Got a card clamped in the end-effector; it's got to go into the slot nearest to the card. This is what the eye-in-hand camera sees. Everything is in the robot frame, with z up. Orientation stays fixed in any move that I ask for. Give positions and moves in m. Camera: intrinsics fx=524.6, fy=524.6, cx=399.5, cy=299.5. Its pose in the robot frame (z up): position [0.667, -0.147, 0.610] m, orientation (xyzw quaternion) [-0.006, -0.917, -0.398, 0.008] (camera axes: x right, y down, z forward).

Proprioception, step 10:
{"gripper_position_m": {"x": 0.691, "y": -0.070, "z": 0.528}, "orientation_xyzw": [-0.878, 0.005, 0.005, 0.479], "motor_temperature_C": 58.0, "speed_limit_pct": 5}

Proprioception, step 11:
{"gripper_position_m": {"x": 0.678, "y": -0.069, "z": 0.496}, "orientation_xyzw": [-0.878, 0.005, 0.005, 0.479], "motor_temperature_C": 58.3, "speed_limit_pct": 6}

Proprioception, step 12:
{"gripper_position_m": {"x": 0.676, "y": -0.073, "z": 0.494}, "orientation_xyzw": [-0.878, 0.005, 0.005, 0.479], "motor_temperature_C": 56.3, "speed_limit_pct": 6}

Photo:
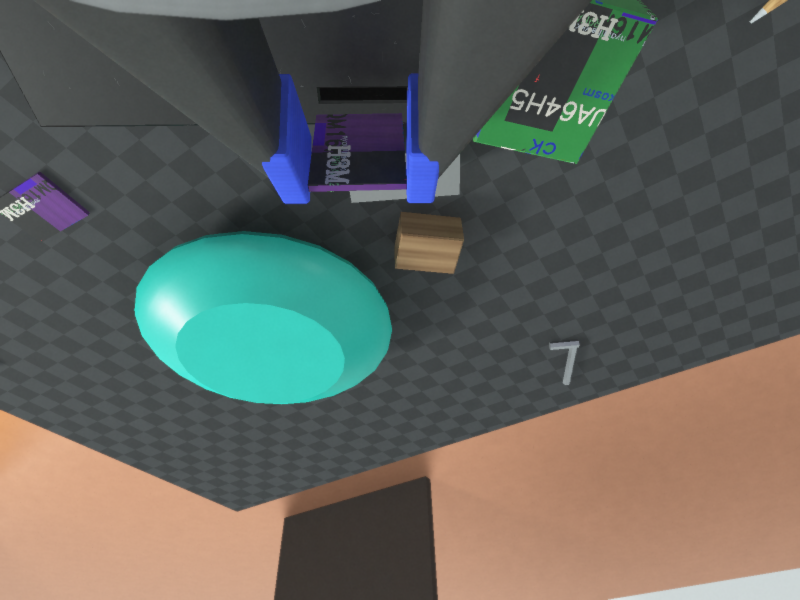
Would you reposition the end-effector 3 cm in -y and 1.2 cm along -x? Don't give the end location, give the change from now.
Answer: {"x": -0.012, "y": -0.030, "z": 0.000}

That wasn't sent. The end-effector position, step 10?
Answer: {"x": 0.691, "y": -0.070, "z": 0.528}
